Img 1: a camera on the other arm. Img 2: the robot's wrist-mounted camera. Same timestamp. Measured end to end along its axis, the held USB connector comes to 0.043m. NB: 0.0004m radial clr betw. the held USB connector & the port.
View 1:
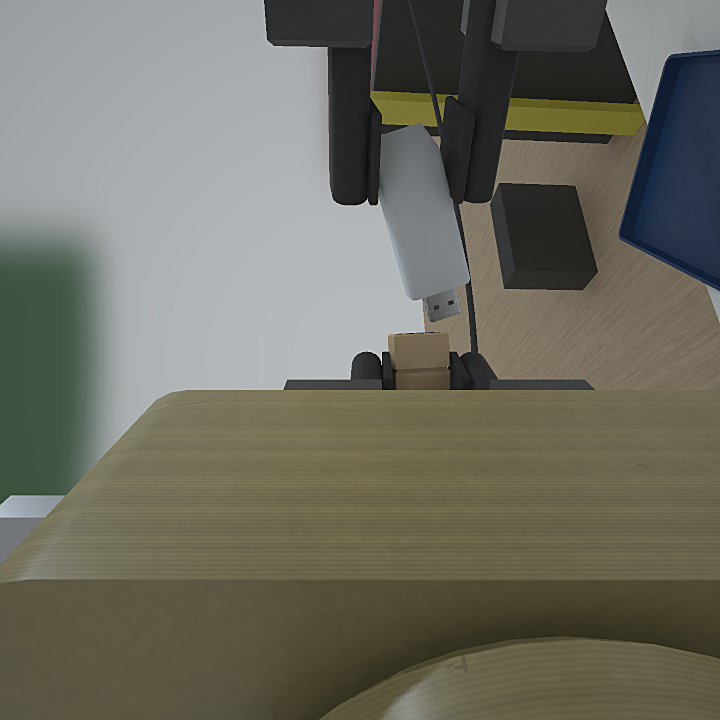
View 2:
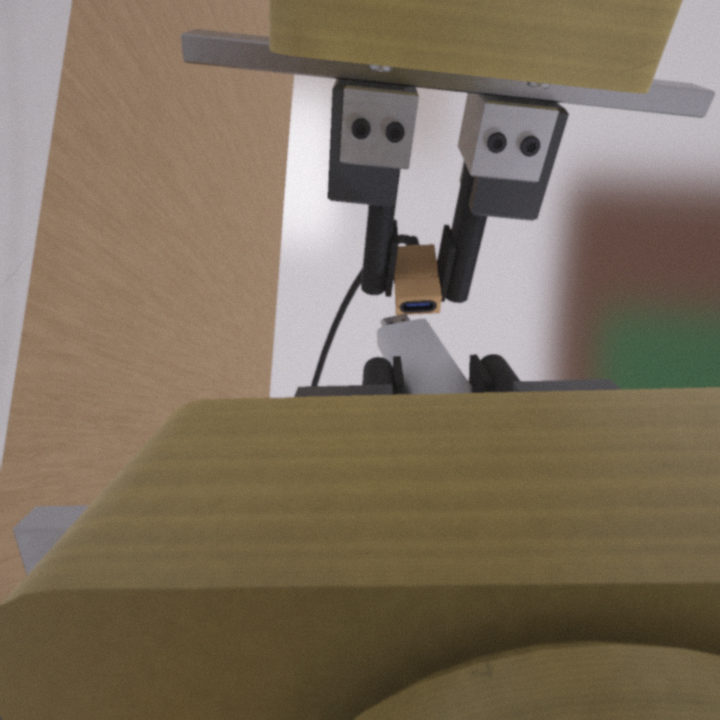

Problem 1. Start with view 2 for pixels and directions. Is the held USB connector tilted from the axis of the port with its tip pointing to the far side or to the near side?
far side
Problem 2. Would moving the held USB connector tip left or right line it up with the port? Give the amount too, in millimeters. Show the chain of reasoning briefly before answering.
Tip at (393, 318), port at (418, 306)
Gap along the axis ≈ 3.5 mm
Pushed straight in, it lands at (393, 310)
Its miss has a component of 24.9 px left
Scale that way ≈ 3.44 px/mm
Offset = 24.9 / 3.44 = 7.2 mm
So: 7.2 mm right
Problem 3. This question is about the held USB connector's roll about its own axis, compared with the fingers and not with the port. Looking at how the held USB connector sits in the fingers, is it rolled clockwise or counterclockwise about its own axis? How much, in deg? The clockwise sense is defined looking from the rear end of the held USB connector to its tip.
1° counterclockwise
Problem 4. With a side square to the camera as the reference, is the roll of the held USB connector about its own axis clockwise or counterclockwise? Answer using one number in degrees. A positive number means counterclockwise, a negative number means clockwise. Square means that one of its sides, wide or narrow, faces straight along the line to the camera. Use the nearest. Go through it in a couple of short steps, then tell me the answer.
Across its tip, its midline runs from (380, 321) to (407, 316)
Square to the camera, that would run from (381, 326) to (406, 311)
So it's rolled about 23° clockwise
So: -23
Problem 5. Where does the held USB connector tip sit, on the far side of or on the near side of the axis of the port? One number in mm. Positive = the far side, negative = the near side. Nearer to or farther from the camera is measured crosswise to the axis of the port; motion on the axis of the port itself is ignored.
0.6
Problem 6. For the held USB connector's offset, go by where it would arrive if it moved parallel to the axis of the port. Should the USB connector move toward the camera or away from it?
toward
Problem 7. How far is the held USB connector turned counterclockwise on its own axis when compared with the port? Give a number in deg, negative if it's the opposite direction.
-3
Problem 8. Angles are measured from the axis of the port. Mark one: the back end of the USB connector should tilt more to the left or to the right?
left
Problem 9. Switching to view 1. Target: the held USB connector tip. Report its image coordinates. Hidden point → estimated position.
(445, 317)
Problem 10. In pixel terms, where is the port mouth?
(417, 333)
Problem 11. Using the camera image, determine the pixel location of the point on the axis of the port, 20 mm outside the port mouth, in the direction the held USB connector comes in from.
(414, 247)
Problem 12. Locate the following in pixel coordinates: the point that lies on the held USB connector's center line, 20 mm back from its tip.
(424, 235)
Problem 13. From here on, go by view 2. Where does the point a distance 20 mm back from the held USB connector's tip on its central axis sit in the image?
(417, 359)
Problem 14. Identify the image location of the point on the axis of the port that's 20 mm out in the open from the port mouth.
(422, 360)
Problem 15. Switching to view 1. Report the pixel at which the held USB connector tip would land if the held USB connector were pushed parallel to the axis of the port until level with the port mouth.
(445, 331)
